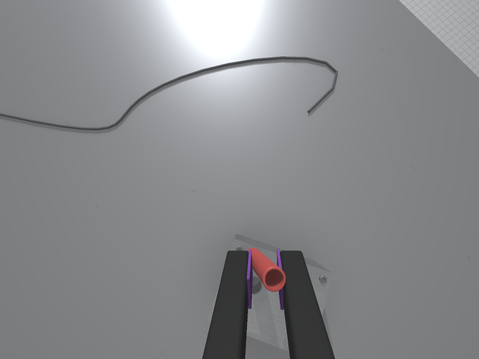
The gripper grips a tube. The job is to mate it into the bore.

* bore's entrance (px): (253, 285)
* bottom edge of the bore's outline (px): (253, 294)
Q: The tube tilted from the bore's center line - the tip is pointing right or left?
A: left
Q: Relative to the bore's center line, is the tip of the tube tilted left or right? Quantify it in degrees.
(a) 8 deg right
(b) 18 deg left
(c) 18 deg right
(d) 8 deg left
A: d
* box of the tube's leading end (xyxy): [245, 247, 260, 263]
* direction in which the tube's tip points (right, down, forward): [-0.12, 0.15, 0.98]
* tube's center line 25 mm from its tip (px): (261, 264)
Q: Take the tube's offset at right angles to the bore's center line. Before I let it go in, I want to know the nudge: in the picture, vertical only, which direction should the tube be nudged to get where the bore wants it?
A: Down
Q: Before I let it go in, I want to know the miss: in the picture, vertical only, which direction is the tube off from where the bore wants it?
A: Up
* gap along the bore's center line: 3.7 mm
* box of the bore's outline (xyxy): [245, 277, 261, 294]
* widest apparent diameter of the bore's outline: 17 px
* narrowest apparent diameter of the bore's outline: 16 px
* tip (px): (252, 255)
